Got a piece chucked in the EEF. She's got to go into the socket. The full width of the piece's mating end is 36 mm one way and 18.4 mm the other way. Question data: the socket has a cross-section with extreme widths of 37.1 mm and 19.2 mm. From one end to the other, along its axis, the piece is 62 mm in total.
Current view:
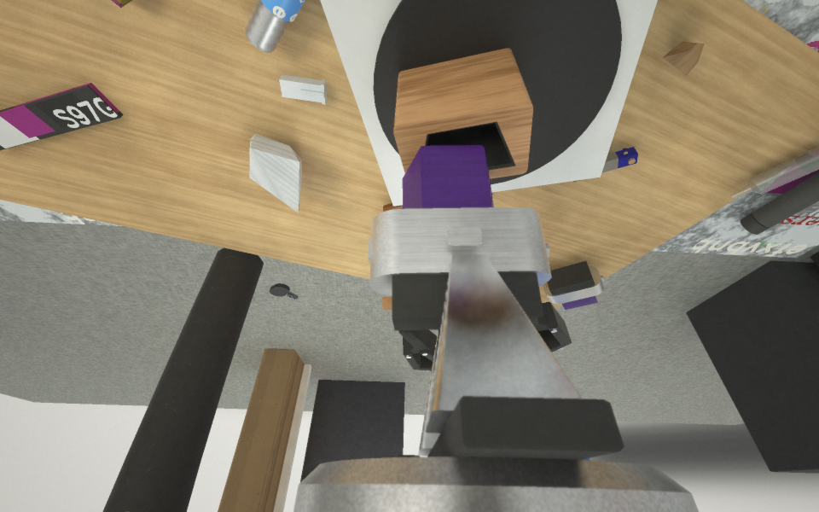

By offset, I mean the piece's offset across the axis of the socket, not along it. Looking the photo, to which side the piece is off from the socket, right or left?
Left

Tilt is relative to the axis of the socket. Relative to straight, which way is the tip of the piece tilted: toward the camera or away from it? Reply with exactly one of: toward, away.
toward

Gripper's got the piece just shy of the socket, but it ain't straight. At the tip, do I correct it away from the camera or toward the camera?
Away

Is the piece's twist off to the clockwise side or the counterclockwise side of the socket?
clockwise
